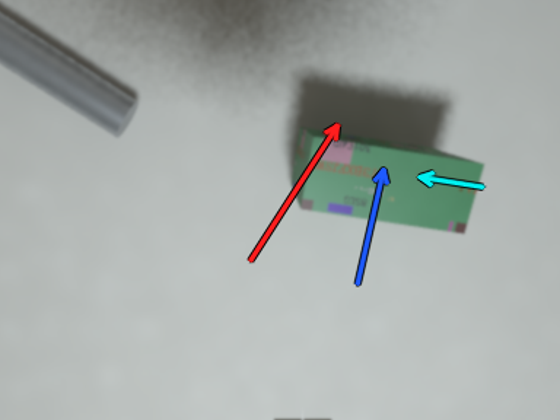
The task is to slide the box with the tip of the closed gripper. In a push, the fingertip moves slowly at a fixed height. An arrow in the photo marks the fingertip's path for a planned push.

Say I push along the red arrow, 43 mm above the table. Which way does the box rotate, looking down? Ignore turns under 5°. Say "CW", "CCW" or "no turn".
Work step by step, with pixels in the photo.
The push goes from [250, 259] to [337, 125].
In the photo, it goes mostly up.
The center of mass is at [374, 175]. Projected to the push's height, it's at [378, 178].
The push's line passes left of the center of mass.
Pushing up, left of the center of mass, turns it clockwise.
Answer: CW
